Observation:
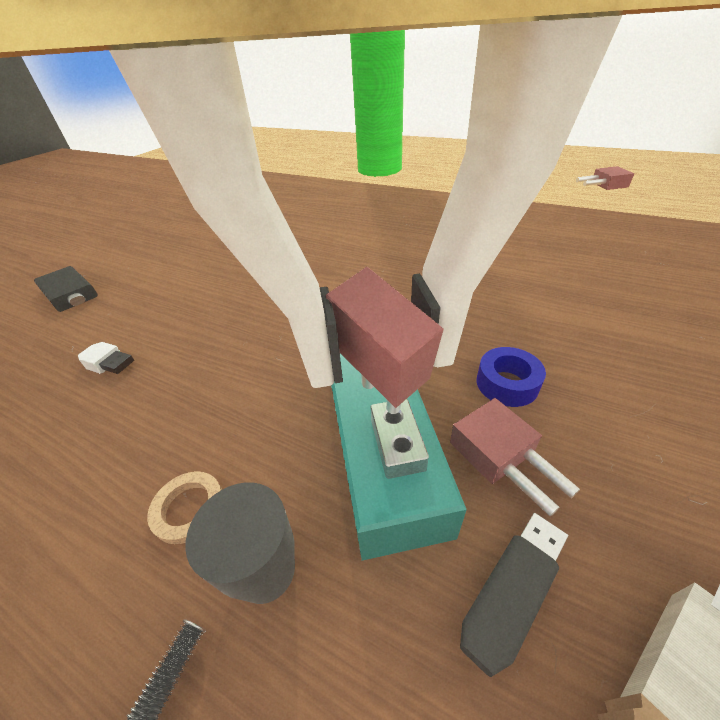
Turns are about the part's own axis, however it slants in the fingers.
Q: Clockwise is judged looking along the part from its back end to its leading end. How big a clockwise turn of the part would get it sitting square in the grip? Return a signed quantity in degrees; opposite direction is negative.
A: 31
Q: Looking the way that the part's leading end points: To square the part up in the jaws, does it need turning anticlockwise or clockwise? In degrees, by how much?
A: Clockwise, 31°
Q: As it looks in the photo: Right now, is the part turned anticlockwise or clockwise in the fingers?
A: Anticlockwise
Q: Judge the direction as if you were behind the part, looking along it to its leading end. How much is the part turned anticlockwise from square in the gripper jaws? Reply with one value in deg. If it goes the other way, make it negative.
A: 31
